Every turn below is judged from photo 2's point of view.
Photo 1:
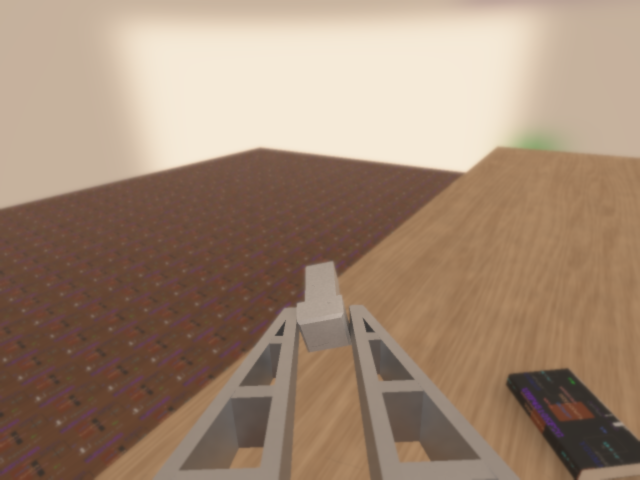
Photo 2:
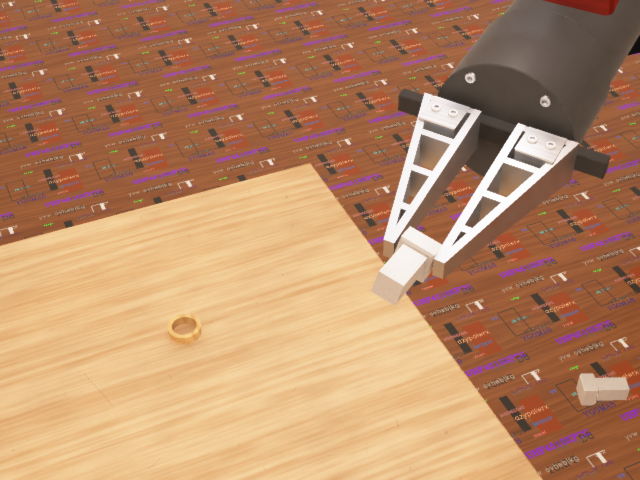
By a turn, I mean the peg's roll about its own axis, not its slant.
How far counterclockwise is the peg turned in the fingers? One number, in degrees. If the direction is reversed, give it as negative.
-11
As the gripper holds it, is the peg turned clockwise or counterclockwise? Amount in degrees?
11° clockwise
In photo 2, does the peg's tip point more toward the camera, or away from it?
toward
